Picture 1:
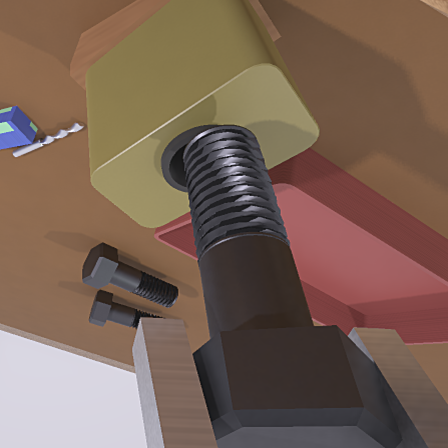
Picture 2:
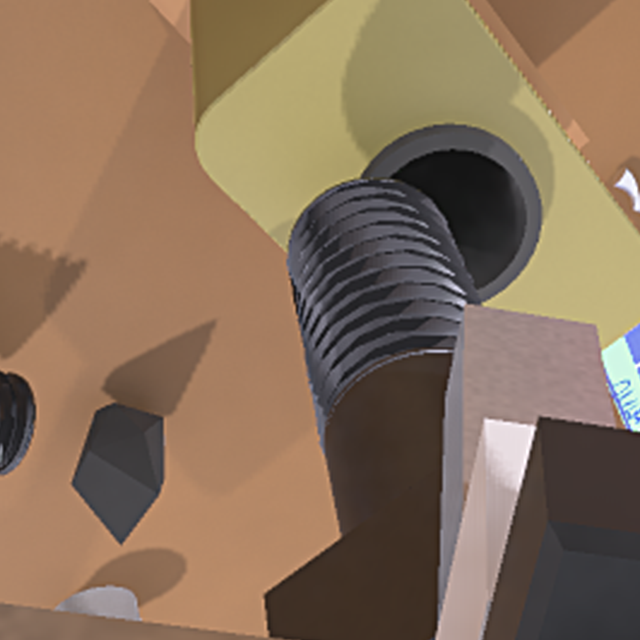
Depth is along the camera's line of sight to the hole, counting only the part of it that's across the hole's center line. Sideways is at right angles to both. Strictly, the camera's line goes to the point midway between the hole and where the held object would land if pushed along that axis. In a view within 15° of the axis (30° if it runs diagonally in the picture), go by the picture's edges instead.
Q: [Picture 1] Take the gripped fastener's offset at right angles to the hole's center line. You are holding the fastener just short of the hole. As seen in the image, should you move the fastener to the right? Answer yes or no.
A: No

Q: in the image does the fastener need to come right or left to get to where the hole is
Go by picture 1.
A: left

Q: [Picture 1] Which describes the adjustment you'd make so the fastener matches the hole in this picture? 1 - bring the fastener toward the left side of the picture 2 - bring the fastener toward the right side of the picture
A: 1

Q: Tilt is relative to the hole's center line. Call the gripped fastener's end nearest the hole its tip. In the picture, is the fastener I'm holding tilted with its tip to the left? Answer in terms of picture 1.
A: No

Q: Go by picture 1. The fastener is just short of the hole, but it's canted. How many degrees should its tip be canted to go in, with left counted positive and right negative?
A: +3.0°

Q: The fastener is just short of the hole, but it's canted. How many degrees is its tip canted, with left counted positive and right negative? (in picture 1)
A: -3.0°

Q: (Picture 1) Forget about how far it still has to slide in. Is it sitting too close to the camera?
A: Yes
